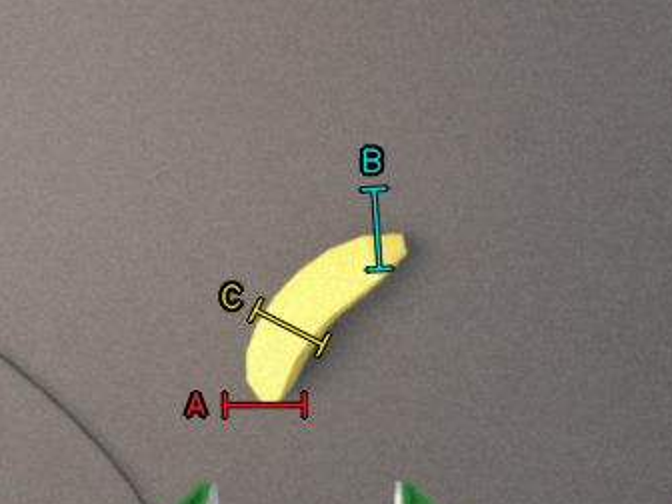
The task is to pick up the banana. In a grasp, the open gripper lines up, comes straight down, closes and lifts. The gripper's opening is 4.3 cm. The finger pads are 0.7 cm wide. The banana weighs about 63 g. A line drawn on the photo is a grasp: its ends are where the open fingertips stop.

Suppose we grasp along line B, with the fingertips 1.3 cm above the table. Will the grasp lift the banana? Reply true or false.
false
